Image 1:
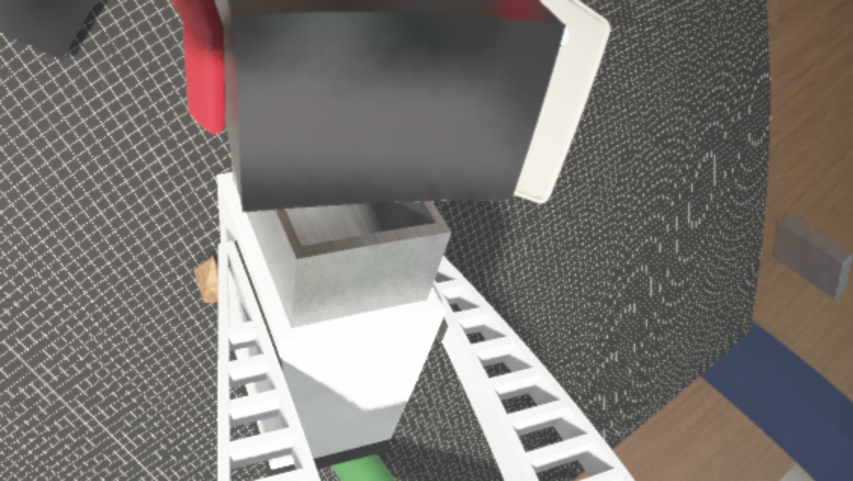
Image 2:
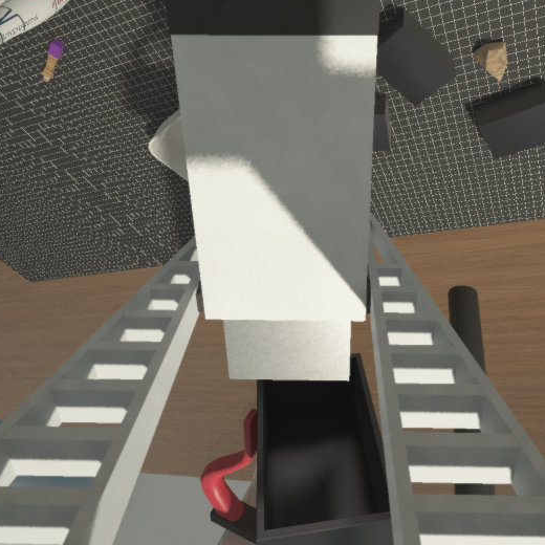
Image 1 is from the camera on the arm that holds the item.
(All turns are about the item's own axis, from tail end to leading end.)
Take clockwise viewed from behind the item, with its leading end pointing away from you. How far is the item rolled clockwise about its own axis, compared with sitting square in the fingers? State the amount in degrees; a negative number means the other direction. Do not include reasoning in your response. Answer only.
30.1
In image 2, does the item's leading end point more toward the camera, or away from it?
toward
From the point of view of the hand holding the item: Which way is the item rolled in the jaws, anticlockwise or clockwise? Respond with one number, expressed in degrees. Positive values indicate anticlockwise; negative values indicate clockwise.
-30.1
